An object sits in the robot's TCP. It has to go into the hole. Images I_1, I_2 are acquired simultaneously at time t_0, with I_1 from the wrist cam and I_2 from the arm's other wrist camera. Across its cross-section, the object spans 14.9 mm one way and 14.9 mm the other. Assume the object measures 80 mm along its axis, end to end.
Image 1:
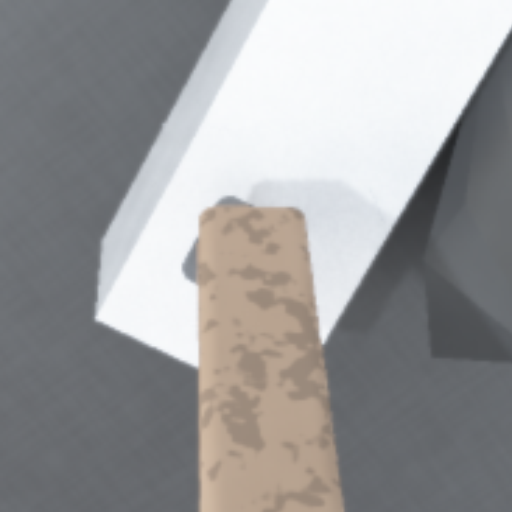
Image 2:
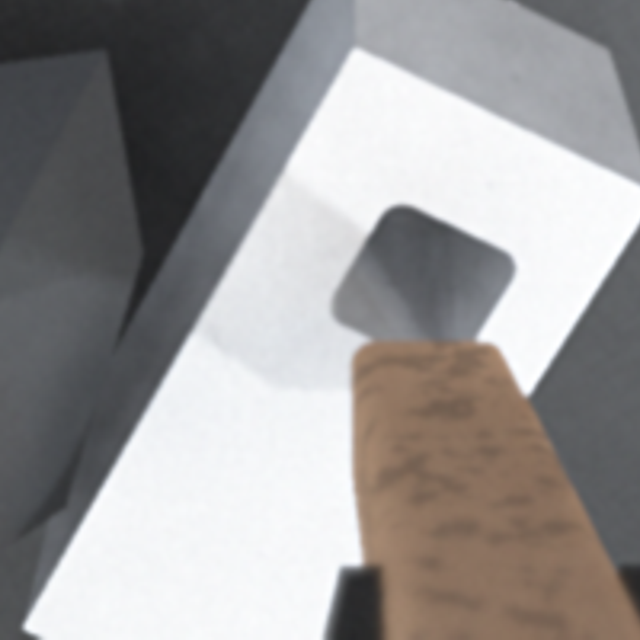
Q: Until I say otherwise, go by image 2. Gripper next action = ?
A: Tilt the object's rear end 3° left and 19° to the far side, pivoting on its tip. Roll it 28° clockwise, as seen from its rear end. Move the object 6.0 mm to the near side. Then push it straight in.
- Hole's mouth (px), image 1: (243, 254)
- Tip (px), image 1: (250, 248)
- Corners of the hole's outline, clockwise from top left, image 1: (222, 190), (310, 234), (262, 317), (175, 274)
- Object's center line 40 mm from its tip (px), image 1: (265, 468)
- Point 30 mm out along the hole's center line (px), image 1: (261, 334)
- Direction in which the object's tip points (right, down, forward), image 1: [0.02, -0.55, 0.84]
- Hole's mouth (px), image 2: (423, 287)
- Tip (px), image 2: (429, 419)
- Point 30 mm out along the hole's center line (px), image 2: (435, 465)
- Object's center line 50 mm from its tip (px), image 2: (483, 607)
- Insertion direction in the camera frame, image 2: [0.02, -0.30, 0.95]
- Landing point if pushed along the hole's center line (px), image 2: (423, 340)
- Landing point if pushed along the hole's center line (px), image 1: (242, 217)

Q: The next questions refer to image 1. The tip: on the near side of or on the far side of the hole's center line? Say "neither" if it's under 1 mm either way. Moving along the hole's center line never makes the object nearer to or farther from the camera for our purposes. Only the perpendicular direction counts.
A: Near side
